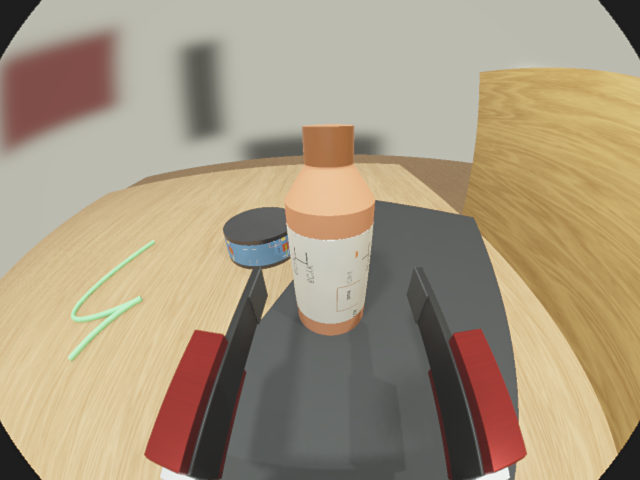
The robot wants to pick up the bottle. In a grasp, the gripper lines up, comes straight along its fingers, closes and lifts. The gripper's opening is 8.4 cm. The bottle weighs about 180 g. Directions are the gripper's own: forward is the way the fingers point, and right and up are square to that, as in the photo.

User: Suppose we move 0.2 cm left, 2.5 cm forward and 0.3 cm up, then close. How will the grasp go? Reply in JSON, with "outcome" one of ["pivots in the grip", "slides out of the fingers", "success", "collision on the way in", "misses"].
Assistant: {"outcome": "success"}

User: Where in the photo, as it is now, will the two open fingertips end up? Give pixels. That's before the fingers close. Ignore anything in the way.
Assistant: (271, 253) and (398, 252)

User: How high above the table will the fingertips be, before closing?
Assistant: 6.1 cm

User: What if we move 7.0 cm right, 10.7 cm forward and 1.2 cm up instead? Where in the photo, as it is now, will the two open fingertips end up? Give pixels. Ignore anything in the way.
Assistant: (365, 195) and (445, 198)

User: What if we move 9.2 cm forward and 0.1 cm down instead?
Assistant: (289, 215) and (381, 214)

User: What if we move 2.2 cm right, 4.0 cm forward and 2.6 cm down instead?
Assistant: (310, 273) and (415, 271)

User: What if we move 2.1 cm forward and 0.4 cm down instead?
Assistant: (273, 265) and (400, 264)
